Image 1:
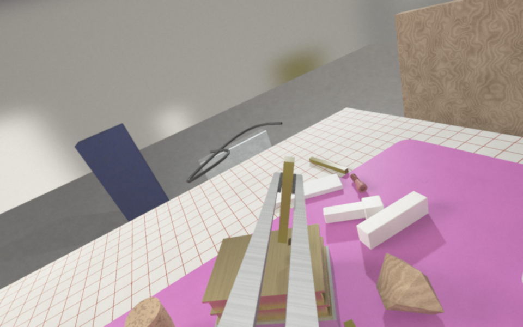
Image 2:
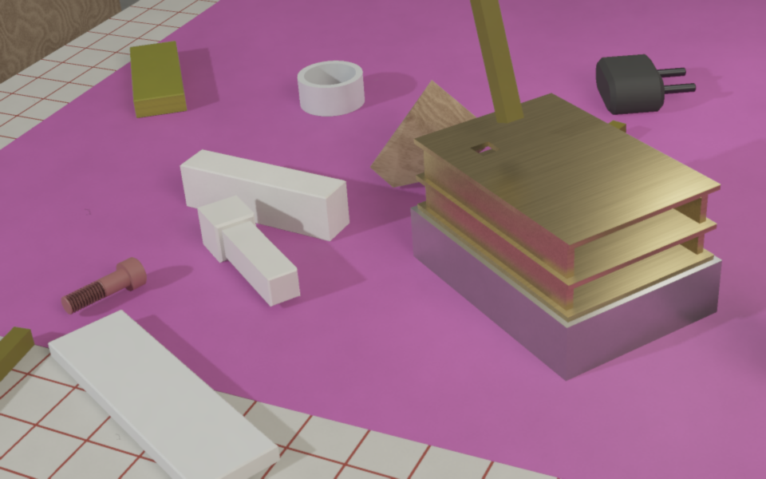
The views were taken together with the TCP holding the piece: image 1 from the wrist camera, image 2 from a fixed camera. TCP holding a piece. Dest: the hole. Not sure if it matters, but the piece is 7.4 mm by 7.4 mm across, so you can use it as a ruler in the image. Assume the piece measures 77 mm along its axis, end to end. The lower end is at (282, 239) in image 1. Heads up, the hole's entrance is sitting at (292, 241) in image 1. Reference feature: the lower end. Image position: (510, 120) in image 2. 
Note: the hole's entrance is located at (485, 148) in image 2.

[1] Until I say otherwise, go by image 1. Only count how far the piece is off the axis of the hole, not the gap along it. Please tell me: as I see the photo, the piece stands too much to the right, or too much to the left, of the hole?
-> Too much to the left

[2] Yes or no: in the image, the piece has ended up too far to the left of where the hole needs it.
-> Yes

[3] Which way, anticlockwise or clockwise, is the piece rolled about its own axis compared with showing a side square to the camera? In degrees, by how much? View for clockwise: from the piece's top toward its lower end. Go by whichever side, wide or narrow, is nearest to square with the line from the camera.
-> Hard to tell from this view: probably between 33° clockwise and 5° anticlockwise. A closer look or another angle would help.

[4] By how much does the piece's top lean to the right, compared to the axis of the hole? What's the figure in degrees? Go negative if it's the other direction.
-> 19

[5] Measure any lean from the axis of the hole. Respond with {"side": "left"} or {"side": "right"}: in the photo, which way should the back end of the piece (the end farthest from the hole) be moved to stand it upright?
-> {"side": "left"}

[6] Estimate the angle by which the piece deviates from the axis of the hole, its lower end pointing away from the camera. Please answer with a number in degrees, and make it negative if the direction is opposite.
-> 6

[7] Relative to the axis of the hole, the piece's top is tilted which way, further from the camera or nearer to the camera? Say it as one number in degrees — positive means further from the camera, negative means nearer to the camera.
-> -6

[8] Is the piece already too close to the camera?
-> Yes

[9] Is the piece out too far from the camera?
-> No

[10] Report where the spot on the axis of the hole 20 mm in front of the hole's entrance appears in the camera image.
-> (286, 224)

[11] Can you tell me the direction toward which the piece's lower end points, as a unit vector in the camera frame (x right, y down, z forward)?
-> [-0.02, 0.87, 0.50]

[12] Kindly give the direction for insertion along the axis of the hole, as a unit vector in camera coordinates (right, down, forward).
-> [0.32, 0.84, 0.44]

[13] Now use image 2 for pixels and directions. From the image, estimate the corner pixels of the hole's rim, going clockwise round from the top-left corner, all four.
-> (469, 147), (488, 141), (501, 149), (482, 156)

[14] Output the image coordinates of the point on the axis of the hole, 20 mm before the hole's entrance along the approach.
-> (484, 100)

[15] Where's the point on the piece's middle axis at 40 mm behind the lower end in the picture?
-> (487, 14)

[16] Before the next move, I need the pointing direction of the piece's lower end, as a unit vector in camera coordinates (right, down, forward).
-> [0.24, 0.94, 0.24]

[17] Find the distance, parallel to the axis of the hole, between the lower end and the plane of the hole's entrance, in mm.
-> 11.5 mm

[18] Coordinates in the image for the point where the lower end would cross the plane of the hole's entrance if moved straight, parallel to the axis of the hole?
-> (510, 147)

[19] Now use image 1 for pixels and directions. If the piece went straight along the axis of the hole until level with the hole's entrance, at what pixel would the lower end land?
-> (286, 249)
